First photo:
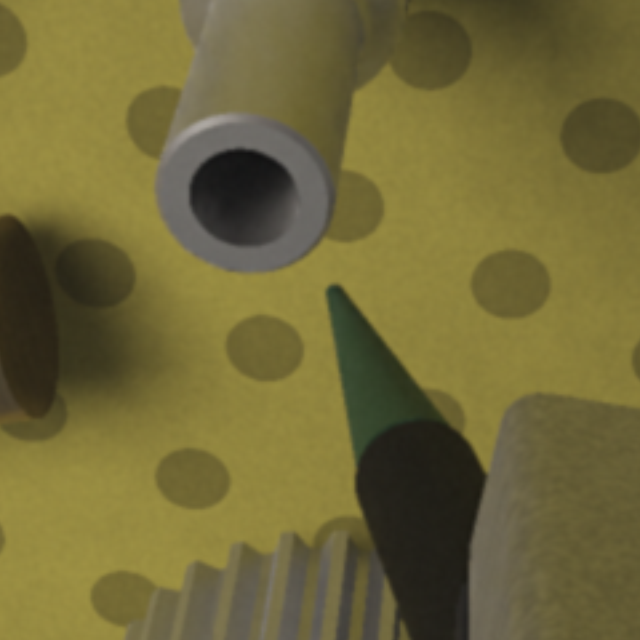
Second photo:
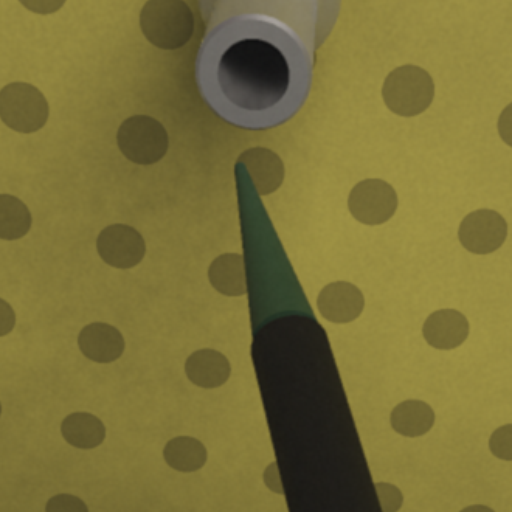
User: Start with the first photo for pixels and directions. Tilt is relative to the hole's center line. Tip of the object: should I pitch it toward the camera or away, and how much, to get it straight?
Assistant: Toward, 12.2°
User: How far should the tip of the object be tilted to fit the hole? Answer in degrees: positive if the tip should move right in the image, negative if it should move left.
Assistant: +11.2°
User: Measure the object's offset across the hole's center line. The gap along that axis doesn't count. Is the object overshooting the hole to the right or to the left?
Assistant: right
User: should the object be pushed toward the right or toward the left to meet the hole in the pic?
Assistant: toward the left
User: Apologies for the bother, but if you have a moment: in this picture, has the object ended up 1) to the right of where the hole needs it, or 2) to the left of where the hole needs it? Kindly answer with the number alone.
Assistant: 1
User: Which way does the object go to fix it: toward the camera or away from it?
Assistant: Toward the camera, 1.0 mm.
